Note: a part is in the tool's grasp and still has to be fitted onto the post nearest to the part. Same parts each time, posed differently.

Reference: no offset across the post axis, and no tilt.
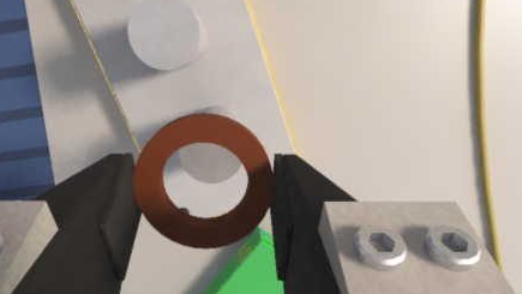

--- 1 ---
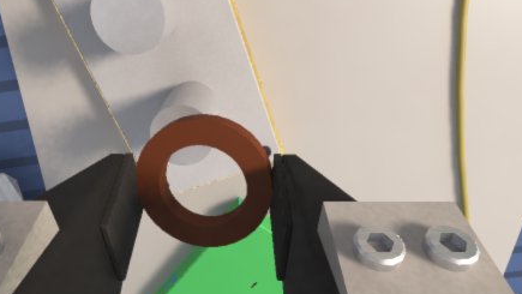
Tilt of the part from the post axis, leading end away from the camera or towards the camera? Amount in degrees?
Away, 1°

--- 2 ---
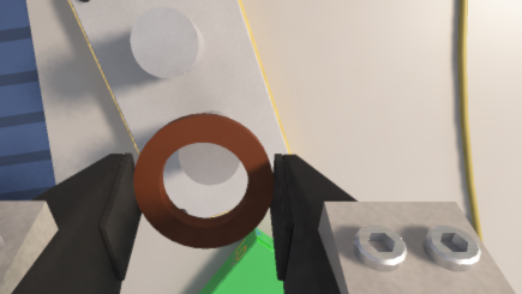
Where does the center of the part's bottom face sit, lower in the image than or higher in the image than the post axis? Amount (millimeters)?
Higher, 2.2 mm
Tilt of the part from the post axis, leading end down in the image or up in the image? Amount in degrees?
0°

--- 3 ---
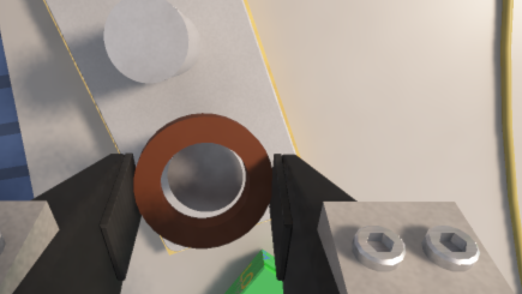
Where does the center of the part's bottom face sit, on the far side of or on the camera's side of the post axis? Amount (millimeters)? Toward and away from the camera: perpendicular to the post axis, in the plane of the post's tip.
Camera's side, 2.1 mm

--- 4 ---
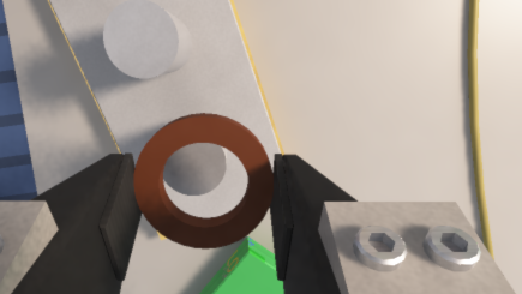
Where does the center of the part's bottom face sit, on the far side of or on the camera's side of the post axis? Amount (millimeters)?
Camera's side, 3.2 mm
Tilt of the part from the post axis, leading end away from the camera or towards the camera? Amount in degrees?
0°

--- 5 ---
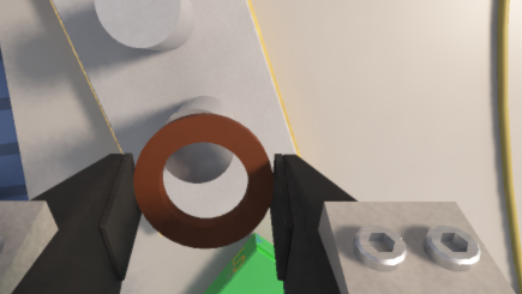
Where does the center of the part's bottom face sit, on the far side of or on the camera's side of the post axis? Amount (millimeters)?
Far side, 4.2 mm
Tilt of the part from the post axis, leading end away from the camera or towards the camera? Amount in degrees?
0°
